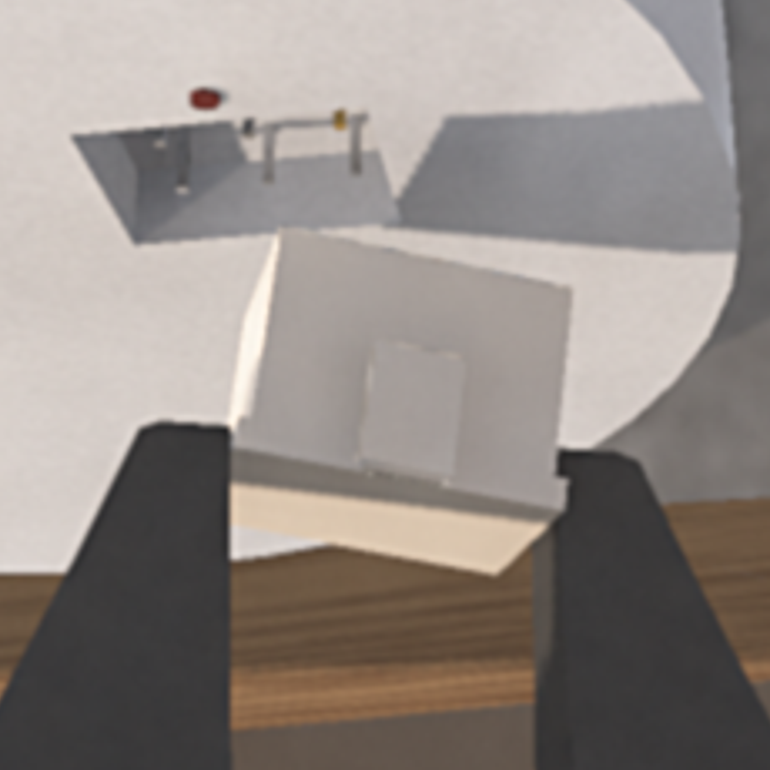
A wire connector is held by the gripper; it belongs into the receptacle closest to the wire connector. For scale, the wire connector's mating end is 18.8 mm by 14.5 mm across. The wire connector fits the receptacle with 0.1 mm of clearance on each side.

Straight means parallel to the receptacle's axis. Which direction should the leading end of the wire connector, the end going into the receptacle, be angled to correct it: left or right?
left
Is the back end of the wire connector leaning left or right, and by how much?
Left, 7°
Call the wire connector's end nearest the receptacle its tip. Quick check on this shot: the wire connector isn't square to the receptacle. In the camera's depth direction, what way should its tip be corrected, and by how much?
Away from the camera, 2°
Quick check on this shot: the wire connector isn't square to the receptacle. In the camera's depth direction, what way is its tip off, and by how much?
Toward the camera, 2°
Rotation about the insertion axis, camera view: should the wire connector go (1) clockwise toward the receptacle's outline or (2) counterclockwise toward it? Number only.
2
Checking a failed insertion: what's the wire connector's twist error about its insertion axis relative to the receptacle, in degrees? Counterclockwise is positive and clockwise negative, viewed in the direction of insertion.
-22°
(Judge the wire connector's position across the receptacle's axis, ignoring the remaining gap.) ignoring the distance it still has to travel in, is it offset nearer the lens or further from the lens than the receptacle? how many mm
further from the lens, 2 mm
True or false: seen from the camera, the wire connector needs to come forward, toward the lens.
True
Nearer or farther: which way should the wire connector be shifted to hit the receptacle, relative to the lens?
Nearer
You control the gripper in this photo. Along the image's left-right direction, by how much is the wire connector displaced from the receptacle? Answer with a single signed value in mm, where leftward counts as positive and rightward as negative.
-11 mm
